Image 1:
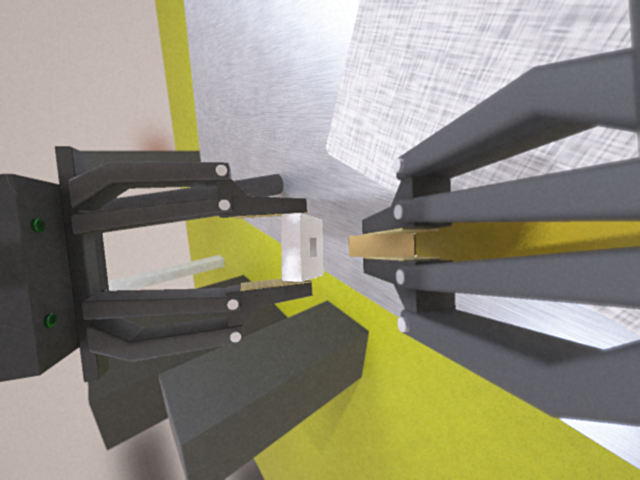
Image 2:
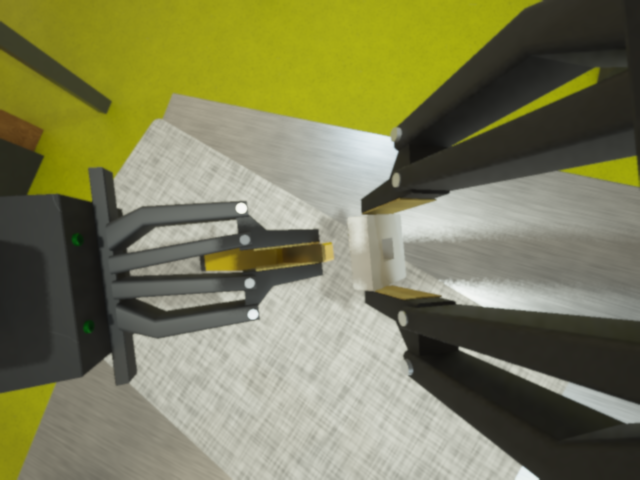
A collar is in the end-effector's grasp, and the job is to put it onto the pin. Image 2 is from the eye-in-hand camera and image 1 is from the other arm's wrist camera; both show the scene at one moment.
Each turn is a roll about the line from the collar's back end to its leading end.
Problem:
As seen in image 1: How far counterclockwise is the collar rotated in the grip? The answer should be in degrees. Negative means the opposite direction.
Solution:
-6
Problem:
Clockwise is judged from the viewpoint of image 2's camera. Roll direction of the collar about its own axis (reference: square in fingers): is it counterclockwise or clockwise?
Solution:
counterclockwise
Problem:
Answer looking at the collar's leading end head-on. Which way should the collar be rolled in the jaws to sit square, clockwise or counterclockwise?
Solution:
counterclockwise
